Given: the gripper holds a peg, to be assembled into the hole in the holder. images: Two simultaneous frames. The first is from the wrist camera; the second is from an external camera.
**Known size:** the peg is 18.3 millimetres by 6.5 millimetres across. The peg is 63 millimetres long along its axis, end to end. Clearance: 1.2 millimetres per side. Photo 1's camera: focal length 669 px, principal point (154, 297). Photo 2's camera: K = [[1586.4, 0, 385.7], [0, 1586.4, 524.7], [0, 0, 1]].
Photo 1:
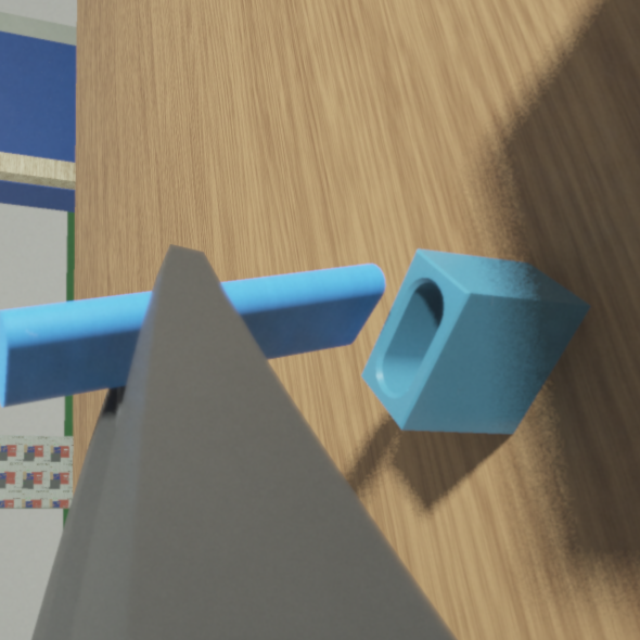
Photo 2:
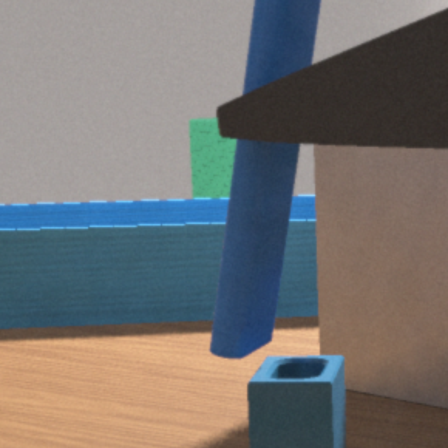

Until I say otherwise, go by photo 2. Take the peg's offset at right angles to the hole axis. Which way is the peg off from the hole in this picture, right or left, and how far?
Left, 10.0 mm
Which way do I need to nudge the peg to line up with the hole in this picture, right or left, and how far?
Right, 10.0 mm
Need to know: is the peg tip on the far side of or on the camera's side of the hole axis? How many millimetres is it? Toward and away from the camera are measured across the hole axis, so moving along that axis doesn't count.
Far side, 1.3 mm
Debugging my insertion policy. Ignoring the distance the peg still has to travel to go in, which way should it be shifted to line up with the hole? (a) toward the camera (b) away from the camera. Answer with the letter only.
a
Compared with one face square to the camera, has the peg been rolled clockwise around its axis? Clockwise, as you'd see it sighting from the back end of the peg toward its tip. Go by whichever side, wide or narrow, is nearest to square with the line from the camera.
Yes
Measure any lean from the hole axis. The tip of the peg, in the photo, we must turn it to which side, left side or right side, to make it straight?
right
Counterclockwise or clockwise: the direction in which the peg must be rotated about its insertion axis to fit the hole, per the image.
counterclockwise
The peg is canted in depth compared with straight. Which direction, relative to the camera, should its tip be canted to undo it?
Toward the camera
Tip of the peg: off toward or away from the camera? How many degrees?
Away, 9°
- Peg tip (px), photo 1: (358, 305)
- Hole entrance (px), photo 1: (407, 339)
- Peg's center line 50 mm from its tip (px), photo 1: (90, 347)
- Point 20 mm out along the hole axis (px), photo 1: (300, 330)
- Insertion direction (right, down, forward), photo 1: [0.96, 0.09, 0.28]
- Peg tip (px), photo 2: (241, 345)
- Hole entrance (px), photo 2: (297, 368)
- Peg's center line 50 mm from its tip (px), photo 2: (279, 64)
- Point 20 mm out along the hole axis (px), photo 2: (293, 257)
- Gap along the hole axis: 4.3 mm
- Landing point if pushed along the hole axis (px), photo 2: (242, 368)
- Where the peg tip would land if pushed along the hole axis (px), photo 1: (378, 307)
